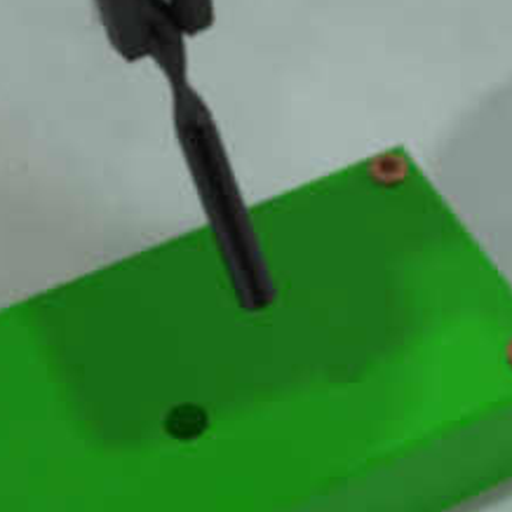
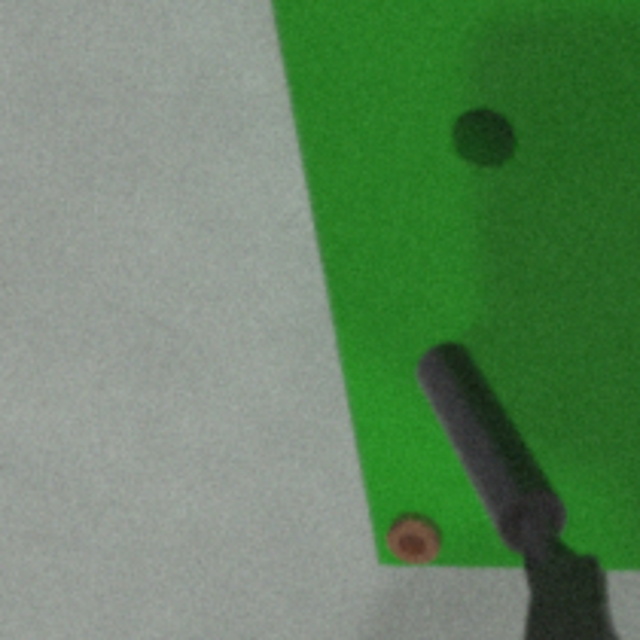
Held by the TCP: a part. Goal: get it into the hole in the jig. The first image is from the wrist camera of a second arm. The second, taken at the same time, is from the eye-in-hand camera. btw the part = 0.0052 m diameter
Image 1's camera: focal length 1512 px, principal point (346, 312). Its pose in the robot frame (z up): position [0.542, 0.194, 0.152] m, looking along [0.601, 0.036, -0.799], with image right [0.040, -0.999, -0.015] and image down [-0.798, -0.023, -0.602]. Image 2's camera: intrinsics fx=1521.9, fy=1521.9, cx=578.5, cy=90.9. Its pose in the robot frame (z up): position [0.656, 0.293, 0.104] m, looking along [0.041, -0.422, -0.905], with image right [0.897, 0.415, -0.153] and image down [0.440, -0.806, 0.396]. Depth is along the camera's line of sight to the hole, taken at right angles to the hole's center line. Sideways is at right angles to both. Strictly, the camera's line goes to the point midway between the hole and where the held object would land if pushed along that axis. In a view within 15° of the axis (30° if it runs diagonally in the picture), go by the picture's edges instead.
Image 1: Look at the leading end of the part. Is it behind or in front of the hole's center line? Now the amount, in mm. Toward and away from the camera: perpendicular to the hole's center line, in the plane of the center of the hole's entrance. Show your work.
Image 1: leading end at (259, 302), hole at (186, 420)
Image 2: leading end at (444, 366), hole at (483, 139)
Let g be the gap along the axis, d the offset away from image 1's camera, and s the offset to the right in image 1
s ≈ 12.0 mm
In image 1 it looks 13.4 mm out along the axis: 0.55 g + 0.83 d - 0.04 s = 13.4
In image 2 it looks 5.7 mm across the axis (right is positive): 0.98 d + 0.2 s = 5.7
Solving: g = 20.2 mm, d = 3.4 mm
Final answer: 3.4 mm behind

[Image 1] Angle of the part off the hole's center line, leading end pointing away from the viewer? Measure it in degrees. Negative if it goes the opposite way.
-27

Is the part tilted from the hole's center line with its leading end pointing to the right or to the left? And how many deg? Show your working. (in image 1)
Leading end at (259, 302)
30 mm back along its center line: (183, 94)
If it were straight, that would be at (243, 144)
The difference has a component of 51.4 px to the left
At about 8.44 px/mm, that's 51.4 / 8.44 = 6.1 mm
Its rear end leans asin(6.1 / 30) = 12° that way, so its leading end points to the right
Final answer: 12 degrees right

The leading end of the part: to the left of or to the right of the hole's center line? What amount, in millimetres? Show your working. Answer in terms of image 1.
Leading end at (259, 302), hole at (186, 420)
Gap along the axis ≈ 20.3 mm
Pushed straight in, it lands at (268, 389)
Its miss has a component of 85.4 px to the right
Scale that way ≈ 7.12 px/mm
Offset = 85.4 / 7.12 = 12.0 mm
Final answer: 12.0 mm right
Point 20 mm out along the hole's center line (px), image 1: (170, 336)
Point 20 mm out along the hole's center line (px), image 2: (433, 239)
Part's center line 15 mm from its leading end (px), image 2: (492, 451)
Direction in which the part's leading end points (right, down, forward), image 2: [-0.34, -0.29, 0.90]
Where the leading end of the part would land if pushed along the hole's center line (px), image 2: (491, 252)
